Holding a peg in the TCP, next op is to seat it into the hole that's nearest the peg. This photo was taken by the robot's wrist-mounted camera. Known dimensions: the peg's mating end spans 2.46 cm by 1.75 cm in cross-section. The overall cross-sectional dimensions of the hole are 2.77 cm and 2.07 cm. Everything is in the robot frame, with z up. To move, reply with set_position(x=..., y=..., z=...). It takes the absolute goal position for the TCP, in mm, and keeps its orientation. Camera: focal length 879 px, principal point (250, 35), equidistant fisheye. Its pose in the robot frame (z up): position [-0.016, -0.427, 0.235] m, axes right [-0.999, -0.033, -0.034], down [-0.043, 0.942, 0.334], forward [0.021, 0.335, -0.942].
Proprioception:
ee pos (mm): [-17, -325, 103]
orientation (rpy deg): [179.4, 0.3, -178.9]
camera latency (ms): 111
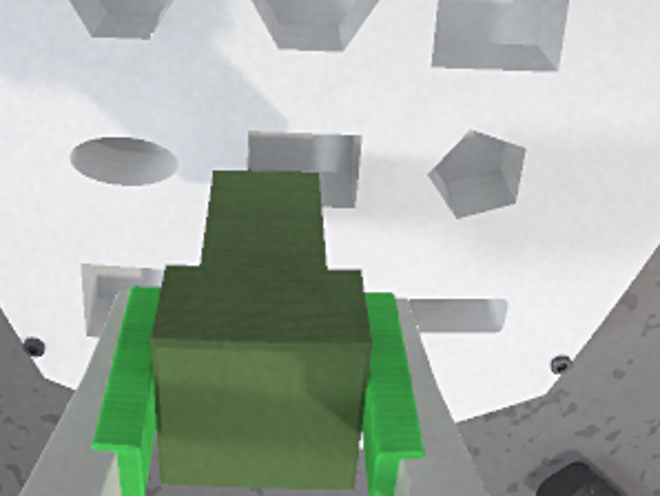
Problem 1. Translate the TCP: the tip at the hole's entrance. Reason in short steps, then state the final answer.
Now at [-17, -325, 103]
Move by [-9, -3, -12]
x: -17 - 9 = -26
y: -325 - 3 = -328
z: 103 - 12 = 91
Final answer: set_position(x=-26, y=-328, z=91)
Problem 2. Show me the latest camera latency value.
111 ms
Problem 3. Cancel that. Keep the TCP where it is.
set_position(x=-17, y=-325, z=103)
